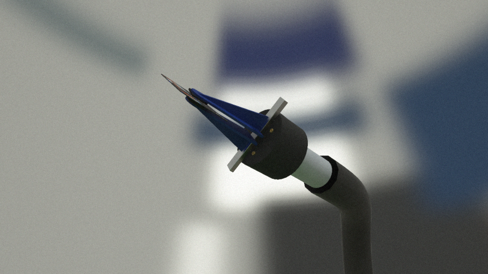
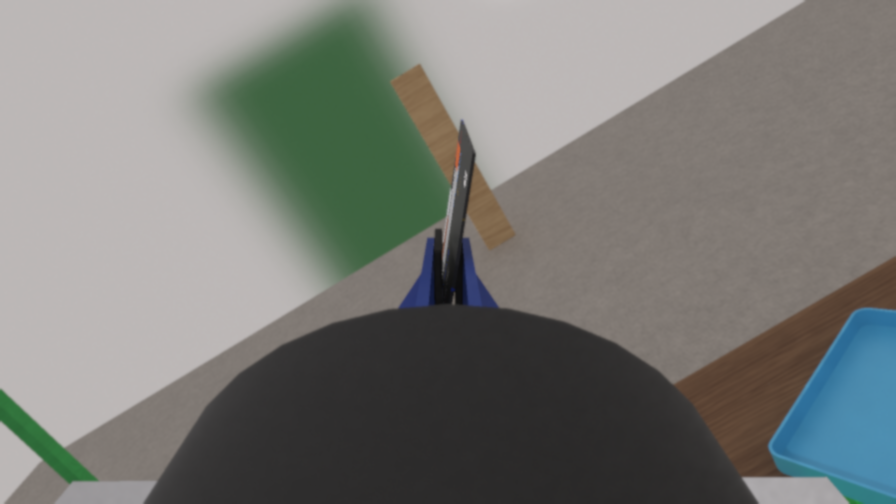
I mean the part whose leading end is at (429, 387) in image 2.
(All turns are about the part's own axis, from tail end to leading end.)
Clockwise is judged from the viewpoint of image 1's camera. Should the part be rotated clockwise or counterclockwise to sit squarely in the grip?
counterclockwise
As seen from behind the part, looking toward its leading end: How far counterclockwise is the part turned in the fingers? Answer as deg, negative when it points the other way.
1.6
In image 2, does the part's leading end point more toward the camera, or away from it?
away
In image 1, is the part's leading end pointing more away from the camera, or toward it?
toward
